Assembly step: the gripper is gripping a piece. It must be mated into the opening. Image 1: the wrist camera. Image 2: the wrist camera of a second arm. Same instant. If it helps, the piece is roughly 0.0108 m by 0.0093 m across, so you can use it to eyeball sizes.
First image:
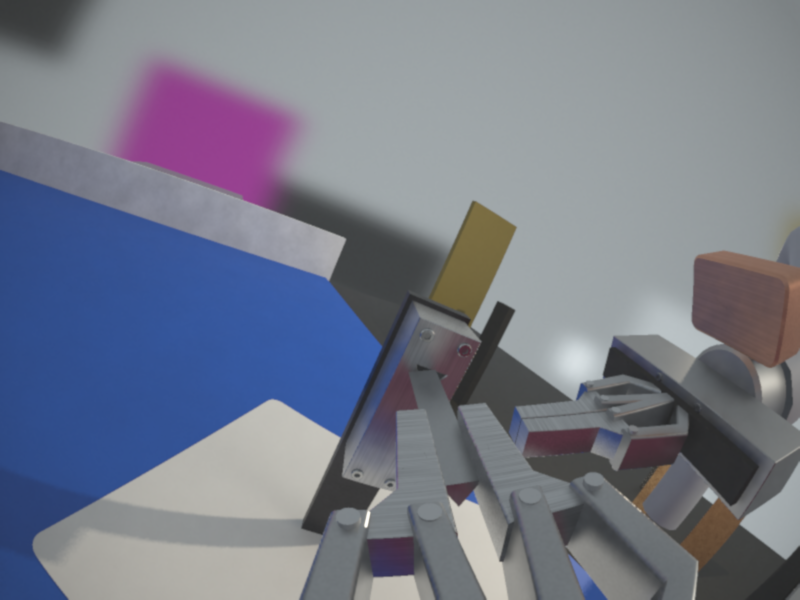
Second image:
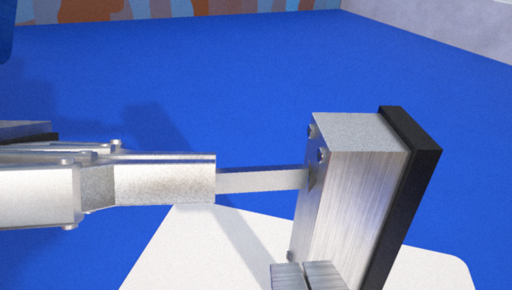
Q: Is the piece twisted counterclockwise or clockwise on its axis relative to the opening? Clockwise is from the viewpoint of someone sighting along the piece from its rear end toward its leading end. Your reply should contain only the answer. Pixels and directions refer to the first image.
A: Counterclockwise

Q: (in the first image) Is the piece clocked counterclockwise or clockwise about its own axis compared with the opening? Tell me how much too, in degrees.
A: Counterclockwise, 25.9 degrees

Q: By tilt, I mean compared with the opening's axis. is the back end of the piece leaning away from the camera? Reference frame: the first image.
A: yes

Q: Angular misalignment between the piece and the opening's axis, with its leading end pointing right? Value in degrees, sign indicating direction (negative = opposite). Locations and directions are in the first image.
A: -1.0

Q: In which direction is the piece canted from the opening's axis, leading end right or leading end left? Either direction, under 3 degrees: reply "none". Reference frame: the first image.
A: none

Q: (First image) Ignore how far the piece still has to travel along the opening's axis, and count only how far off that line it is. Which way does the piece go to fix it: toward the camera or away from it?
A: Away from the camera, 2 mm.

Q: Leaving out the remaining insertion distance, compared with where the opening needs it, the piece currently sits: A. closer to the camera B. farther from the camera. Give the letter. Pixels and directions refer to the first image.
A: A

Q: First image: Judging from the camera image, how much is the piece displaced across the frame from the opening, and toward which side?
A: 2 mm toward the left
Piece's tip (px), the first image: (422, 377)
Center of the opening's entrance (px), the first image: (427, 378)
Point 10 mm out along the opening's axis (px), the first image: (431, 389)
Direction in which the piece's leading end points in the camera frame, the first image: [-0.09, -0.24, 0.97]
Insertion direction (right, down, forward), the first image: [-0.06, -0.20, 0.98]
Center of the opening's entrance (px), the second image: (311, 178)
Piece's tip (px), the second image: (305, 173)
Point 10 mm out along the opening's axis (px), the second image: (286, 178)
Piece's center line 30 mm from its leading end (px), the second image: (231, 177)
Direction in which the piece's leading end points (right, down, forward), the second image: [0.99, -0.04, 0.13]
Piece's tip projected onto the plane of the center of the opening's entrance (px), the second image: (309, 173)
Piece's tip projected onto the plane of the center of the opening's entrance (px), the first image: (421, 375)
